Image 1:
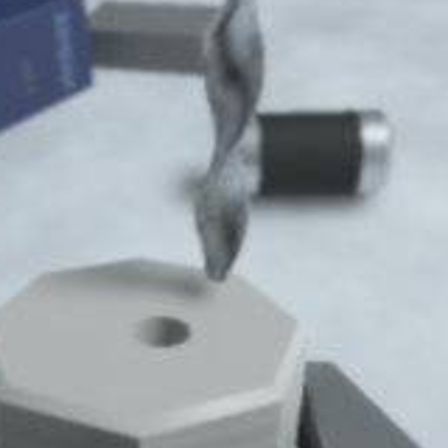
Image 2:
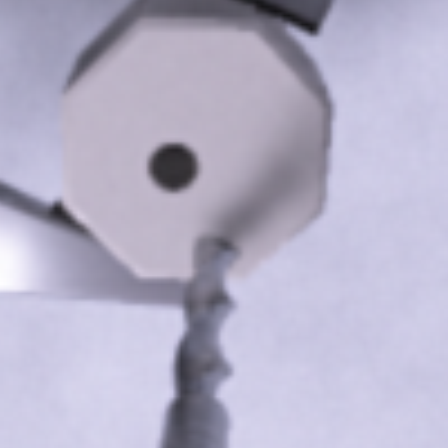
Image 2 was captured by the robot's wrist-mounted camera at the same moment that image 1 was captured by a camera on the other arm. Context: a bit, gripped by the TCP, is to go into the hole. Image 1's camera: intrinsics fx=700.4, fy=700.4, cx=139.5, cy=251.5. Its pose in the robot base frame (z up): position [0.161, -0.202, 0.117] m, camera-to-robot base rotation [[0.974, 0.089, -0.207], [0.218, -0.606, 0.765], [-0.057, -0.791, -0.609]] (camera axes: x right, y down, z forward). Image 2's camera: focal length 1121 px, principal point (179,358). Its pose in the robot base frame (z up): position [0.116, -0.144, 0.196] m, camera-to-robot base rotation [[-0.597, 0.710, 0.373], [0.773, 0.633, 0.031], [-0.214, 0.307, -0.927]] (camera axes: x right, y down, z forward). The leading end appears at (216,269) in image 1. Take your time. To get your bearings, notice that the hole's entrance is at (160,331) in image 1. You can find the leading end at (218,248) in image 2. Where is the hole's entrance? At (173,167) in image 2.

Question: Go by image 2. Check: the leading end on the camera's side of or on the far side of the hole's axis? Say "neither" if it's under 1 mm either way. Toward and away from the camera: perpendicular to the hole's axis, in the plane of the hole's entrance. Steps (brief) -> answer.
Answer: Image 2: leading end at (218,248), hole at (173,167)
Image 1: leading end at (216,269), hole at (160,331)
Let g be the gap along the axis, d the offset away from image 2's camera, and s the offset to the right in image 2
s ≈ 5.1 mm
In image 2 it looks 9.0 mm out along the axis: 0.3 g + 0.95 d - 0.06 s = 9.0
In image 1 it looks 6.6 mm out along the axis: 0.87 g + 0.22 d + 0.44 s = 6.6
Solving: g = 2.7 mm, d = 8.9 mm
So: far side

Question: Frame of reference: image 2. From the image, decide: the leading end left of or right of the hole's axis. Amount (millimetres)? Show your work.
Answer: Leading end at (218,248), hole at (173,167)
Gap along the axis ≈ 2.7 mm
Pushed straight in, it lands at (217,239)
Its miss has a component of 43.7 px right
Scale that way ≈ 8.52 px/mm
Offset = 43.7 / 8.52 = 5.1 mm
So: 5.1 mm right
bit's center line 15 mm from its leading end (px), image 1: (228,132)
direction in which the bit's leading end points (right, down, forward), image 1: [-0.03, 0.89, 0.45]
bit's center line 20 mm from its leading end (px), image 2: (209,321)
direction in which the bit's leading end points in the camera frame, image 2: [0.08, -0.46, 0.88]
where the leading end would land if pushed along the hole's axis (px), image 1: (215,292)
